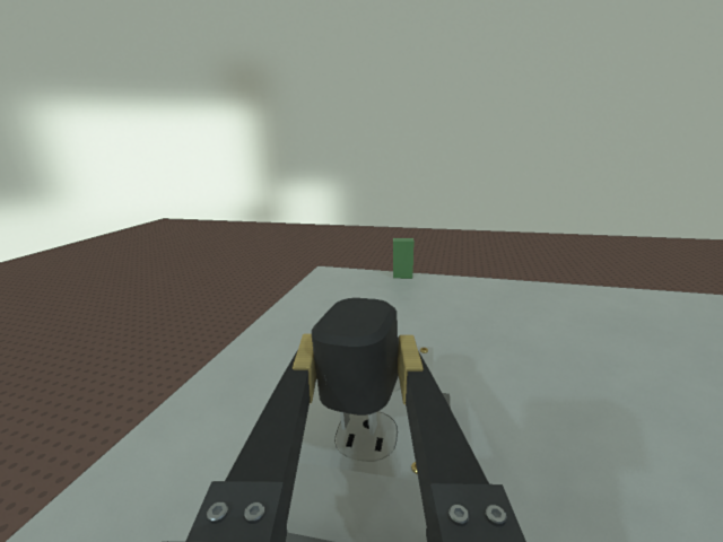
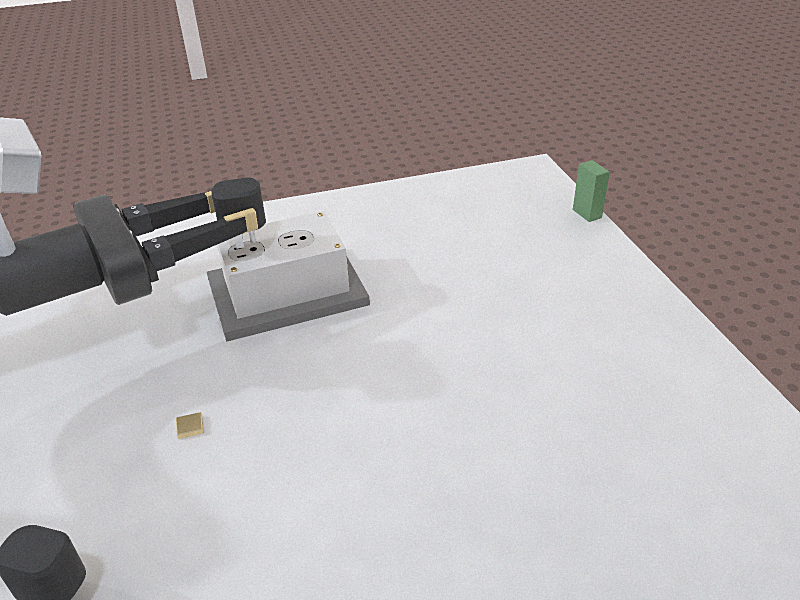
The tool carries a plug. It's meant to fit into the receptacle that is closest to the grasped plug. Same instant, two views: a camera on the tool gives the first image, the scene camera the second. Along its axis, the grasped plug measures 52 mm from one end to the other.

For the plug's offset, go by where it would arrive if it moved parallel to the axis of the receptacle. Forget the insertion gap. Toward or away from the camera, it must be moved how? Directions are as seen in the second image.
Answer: Toward the camera
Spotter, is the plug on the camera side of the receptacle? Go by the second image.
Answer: No
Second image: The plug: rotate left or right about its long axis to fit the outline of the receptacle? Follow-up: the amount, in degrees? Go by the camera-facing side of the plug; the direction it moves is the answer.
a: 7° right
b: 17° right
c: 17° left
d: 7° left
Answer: a
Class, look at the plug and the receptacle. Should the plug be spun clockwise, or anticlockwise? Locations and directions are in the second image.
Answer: anticlockwise
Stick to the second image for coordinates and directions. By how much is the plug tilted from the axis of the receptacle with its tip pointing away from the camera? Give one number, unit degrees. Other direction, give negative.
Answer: -2
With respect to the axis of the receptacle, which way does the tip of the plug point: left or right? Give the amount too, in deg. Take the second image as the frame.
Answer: 0°
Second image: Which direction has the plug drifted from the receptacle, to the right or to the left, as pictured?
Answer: It has drifted to the right.
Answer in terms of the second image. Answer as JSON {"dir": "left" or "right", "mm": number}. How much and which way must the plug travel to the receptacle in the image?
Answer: {"dir": "left", "mm": 1.1}
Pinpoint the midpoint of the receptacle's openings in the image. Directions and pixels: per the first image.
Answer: (366, 433)
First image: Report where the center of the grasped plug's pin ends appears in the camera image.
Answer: (363, 419)
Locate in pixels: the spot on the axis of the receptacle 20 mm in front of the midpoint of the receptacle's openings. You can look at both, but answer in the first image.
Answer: (365, 397)
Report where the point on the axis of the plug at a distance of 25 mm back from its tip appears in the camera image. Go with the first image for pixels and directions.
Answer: (359, 372)
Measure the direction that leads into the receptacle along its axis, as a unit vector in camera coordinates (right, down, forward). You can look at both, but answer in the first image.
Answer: [0.02, 0.94, 0.35]
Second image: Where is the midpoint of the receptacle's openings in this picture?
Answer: (246, 250)
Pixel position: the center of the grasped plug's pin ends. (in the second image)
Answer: (246, 242)
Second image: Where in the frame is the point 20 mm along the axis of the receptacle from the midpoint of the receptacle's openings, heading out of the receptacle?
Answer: (242, 230)
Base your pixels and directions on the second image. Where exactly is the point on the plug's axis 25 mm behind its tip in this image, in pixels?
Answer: (241, 216)
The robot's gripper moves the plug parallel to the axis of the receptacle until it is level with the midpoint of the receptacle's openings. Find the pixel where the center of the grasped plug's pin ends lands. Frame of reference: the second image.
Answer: (247, 249)
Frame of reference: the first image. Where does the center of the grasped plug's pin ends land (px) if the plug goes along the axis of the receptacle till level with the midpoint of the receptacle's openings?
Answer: (363, 430)
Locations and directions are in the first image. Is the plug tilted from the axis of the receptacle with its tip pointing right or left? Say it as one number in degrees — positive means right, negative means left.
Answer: 2
